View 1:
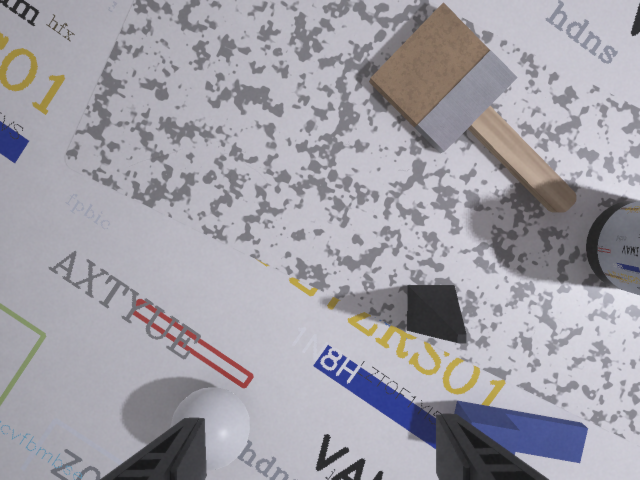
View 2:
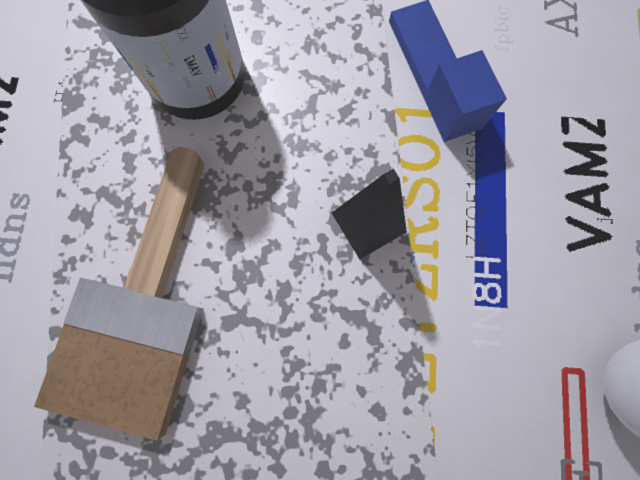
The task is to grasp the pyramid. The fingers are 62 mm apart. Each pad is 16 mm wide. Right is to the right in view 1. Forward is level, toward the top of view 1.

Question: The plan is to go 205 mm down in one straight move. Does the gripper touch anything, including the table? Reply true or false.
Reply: false
